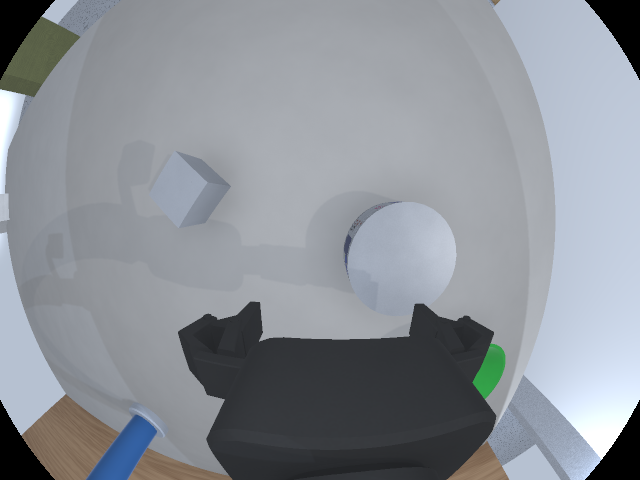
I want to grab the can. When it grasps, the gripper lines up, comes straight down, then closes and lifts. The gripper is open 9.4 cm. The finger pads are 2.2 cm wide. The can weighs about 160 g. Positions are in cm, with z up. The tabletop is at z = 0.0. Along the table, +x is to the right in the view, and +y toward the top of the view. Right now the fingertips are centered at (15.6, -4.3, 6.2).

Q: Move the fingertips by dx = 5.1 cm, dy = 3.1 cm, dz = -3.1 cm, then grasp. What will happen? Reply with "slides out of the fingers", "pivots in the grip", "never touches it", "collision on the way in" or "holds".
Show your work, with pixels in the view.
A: Open fingertips: (342, 257) and (459, 258)
Their height above the table: 3.2 cm
Way in: clear.
The fingers overlap it by 0.3 cm from their tips.
Width at the pads: 8.4 cm
Once gripped, the pads press on it head-on.
Weight: about 160 g
Center of mass: (398, 256), 0.2 cm horizontally from the middle of where it's gripped
The pads can hold that.
Answer: holds

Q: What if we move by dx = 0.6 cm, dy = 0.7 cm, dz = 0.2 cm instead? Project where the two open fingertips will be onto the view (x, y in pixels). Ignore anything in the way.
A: (269, 310) and (423, 310)

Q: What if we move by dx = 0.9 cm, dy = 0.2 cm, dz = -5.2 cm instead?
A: (288, 286) and (400, 287)
